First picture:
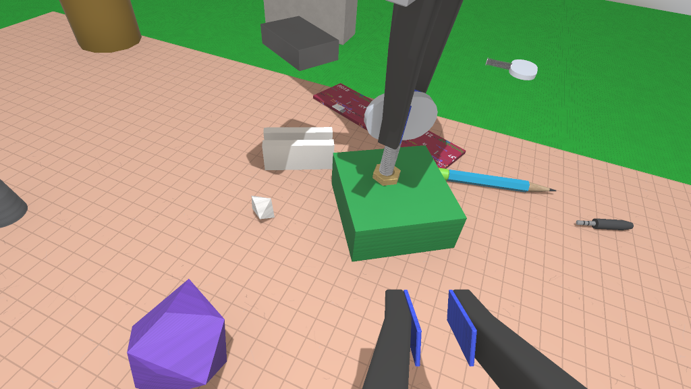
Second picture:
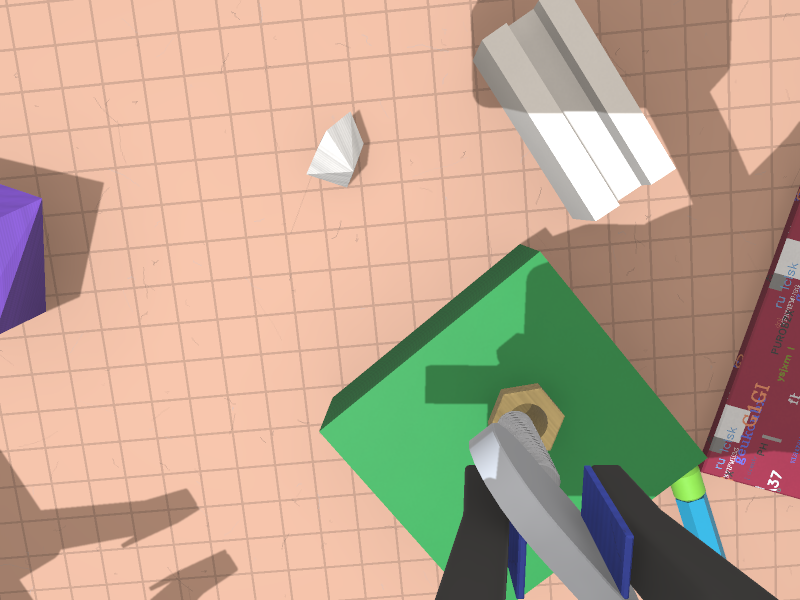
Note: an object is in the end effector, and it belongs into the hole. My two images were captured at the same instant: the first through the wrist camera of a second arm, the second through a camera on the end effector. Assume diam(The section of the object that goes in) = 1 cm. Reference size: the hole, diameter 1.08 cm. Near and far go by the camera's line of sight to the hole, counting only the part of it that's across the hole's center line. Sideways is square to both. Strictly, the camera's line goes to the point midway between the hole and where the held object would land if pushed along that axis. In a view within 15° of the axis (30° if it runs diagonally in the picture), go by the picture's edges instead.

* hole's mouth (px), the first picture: (387, 171)
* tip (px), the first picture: (385, 171)
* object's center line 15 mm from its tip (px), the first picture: (390, 154)
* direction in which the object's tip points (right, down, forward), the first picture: [-0.13, 0.69, 0.71]
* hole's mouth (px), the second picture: (527, 423)
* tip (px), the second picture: (514, 427)
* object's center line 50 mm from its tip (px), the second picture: (559, 535)
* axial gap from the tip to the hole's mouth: 2.9 mm
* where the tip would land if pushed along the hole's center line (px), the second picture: (512, 423)
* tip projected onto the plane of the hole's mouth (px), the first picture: (385, 174)

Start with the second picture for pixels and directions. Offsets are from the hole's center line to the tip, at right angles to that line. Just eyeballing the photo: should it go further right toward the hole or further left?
It should go further right.

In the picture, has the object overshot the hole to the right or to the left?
It has overshot to the left.

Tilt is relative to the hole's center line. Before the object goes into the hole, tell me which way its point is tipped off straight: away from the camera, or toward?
Toward

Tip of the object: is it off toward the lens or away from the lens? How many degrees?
Toward the lens, 4°
